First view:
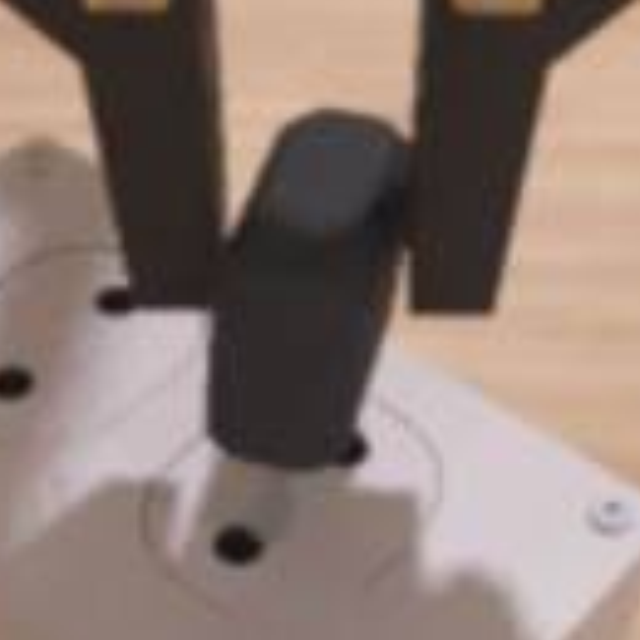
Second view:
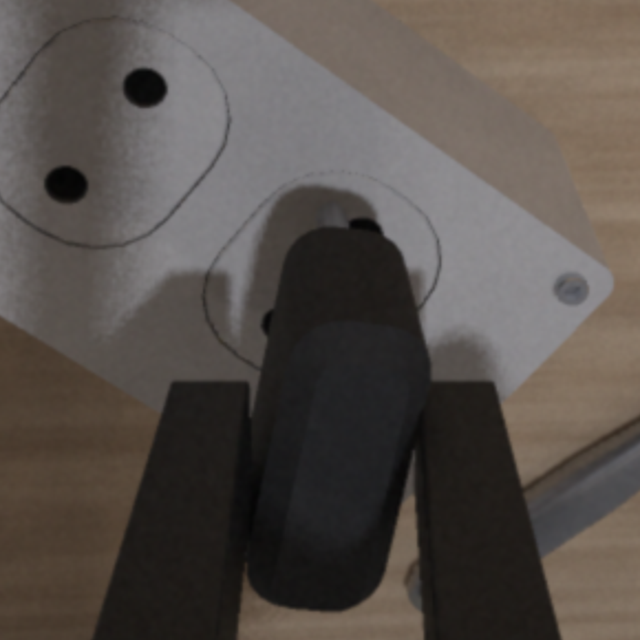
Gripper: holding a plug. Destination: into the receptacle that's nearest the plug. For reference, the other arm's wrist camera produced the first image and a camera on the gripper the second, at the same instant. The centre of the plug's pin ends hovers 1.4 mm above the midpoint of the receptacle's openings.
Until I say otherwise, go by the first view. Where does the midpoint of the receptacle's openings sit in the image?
(293, 495)
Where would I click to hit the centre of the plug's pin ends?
(289, 474)
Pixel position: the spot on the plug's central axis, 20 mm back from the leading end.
(305, 343)
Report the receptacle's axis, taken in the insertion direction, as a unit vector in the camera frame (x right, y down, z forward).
[0.01, 0.61, 0.80]
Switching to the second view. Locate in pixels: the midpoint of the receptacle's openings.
(321, 280)
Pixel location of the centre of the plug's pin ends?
(317, 274)
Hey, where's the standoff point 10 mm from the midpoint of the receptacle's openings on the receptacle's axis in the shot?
(320, 329)
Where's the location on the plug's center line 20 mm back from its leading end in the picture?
(327, 366)
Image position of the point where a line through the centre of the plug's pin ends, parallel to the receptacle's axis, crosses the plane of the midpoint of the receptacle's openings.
(318, 268)
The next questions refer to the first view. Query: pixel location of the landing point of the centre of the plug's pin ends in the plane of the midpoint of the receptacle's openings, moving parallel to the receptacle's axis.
(289, 482)
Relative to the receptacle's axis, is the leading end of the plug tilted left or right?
Left
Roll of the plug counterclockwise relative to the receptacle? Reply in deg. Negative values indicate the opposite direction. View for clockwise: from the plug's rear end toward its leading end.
26.6
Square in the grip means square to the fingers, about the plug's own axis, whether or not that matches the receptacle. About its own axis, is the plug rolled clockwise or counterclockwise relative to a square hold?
Clockwise
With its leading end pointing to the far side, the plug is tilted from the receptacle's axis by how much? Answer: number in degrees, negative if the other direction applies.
-5.3
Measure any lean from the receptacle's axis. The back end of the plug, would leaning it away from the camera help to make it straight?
No
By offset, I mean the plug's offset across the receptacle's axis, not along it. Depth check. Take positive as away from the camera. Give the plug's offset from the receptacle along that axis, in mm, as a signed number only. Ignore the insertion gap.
+2.0
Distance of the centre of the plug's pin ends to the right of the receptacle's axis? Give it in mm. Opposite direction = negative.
-0.4
